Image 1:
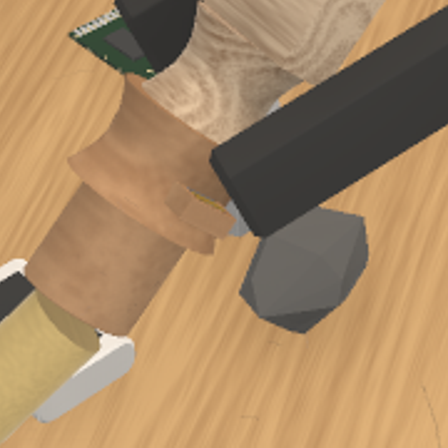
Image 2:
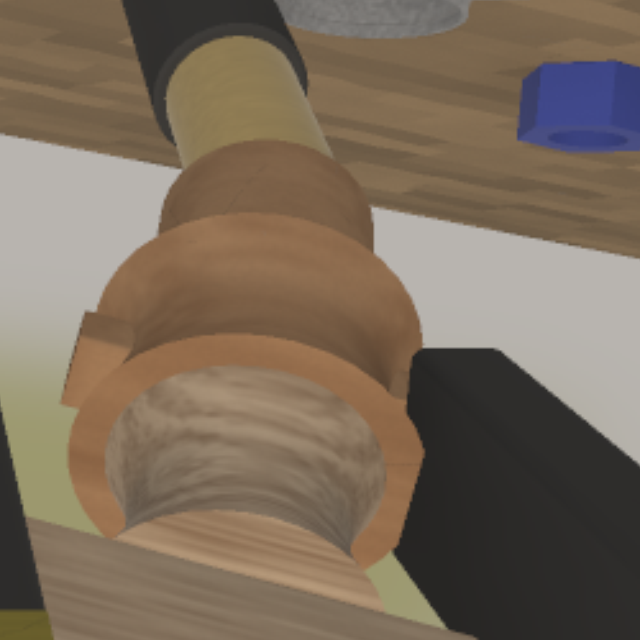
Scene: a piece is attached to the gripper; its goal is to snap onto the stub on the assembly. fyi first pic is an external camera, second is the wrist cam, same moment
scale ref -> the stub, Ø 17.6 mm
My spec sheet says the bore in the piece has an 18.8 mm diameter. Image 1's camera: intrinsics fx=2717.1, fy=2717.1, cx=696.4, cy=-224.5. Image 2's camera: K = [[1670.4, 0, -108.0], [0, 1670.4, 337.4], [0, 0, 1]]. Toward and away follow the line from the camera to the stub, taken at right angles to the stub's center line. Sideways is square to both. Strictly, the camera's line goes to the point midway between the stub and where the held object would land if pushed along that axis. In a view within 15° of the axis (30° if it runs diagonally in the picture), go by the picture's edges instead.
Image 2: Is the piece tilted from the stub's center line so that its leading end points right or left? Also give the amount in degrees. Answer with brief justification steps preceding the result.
Leading end at [265, 227]
50 mm back along its center line: [237, 521]
If it were straight, that would be at [365, 505]
The difference has a component of 125.7 px left
At about 10.74 px/mm, that's 125.7 / 10.74 = 11.7 mm
Its tail end leans asin(11.7 / 50) = 14° that way, so its leading end points right
So: 14 degrees right
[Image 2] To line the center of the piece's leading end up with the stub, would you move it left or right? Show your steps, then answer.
Leading end at [265, 227], stub at [274, 212]
Gap along the axis ≈ 3.0 mm
Pushed straight on, it lands at [260, 214]
Its miss has a component of 14.3 px left
Scale that way ≈ 8.57 px/mm
Offset = 14.3 / 8.57 = 1.7 mm
So: right
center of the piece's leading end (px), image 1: [75, 302]
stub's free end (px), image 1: [68, 319]
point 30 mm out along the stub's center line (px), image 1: [176, 215]
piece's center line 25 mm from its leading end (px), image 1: [147, 197]
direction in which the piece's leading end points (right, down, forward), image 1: [-0.56, 0.83, -0.08]
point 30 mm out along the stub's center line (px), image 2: [330, 359]
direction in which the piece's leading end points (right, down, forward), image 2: [0.22, -0.61, 0.76]
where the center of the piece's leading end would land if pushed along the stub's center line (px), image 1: [64, 312]
